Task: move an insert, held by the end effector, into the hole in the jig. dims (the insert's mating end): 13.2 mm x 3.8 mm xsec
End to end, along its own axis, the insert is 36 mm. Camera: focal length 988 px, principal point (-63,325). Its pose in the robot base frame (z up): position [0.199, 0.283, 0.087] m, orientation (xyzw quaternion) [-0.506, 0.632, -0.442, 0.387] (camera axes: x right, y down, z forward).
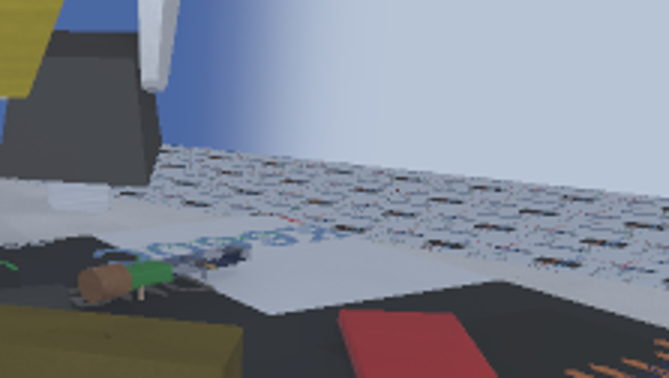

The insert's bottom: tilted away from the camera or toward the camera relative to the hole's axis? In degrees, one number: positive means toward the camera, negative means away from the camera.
-15
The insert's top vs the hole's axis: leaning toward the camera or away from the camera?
Toward
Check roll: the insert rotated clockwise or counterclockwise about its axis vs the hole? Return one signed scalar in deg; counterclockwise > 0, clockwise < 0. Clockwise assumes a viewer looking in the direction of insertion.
+6
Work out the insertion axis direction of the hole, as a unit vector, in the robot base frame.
[0.00, 0.00, -1.00]
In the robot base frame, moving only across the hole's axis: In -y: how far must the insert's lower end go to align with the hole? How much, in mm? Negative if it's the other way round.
0
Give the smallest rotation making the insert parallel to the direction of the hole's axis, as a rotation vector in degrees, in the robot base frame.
[5, 14, 0]
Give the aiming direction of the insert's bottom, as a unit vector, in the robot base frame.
[0.24, -0.08, -0.97]
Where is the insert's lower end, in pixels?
(80,208)
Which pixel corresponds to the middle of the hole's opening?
(79,332)
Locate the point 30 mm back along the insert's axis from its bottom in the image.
(81,71)
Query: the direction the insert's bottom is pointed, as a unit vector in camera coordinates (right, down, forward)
[0.07, 0.84, 0.54]
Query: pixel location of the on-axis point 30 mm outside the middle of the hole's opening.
(79,199)
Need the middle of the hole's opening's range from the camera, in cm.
22.3 cm
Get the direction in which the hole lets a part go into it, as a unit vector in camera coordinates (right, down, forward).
[0.04, 0.95, 0.31]
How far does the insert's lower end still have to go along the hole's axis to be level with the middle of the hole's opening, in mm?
28 mm
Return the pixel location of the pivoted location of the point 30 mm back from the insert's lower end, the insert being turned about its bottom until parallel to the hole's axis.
(80,64)
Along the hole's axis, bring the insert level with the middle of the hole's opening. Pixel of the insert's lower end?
(79,332)
